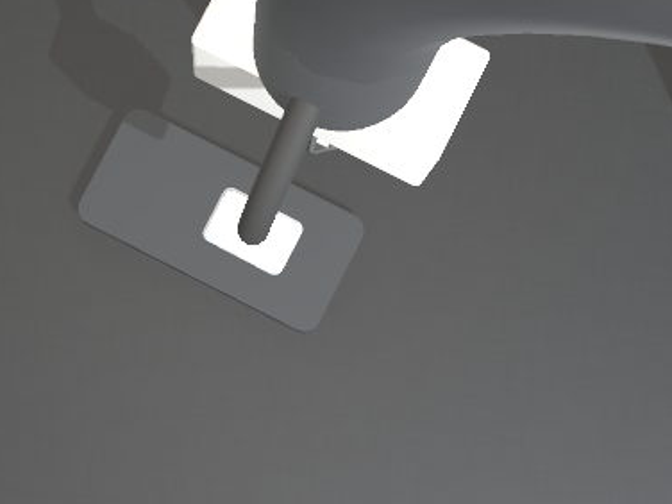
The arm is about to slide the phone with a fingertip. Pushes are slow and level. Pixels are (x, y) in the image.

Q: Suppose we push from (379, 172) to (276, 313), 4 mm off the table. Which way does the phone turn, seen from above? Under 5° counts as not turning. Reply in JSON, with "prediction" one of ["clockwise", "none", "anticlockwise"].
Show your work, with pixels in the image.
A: In the image, it goes mostly down.
The center of mass is at (220, 220).
The push's line passes right of the center of mass.
Pushing down, right of the center of mass, turns it clockwise.
Answer: {"prediction": "clockwise"}
